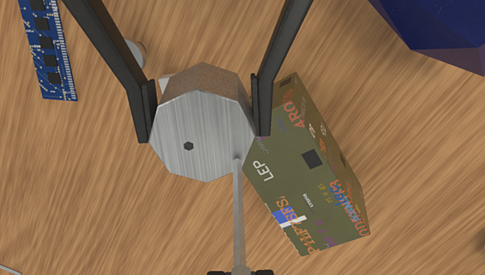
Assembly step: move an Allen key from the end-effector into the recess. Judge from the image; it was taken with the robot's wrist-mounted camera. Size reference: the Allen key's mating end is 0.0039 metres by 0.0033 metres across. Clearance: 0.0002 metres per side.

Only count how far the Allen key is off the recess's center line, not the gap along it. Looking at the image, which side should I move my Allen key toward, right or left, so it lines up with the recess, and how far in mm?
Left, 18.9 mm
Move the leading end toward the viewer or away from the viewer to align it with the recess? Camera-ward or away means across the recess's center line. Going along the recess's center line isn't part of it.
Toward
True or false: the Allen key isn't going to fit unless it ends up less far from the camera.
True
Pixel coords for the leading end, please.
[237, 162]
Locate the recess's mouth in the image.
[188, 146]
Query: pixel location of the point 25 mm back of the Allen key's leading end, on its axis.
[238, 204]
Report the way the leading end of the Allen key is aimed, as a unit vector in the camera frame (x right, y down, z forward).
[-0.02, -0.49, 0.87]
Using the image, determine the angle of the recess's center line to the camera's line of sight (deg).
31.1°
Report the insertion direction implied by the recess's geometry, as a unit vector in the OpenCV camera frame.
[-0.02, -0.49, 0.87]
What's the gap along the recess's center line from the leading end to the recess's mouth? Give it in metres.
0.0015 m
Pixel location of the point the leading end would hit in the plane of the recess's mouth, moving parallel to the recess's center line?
[237, 160]
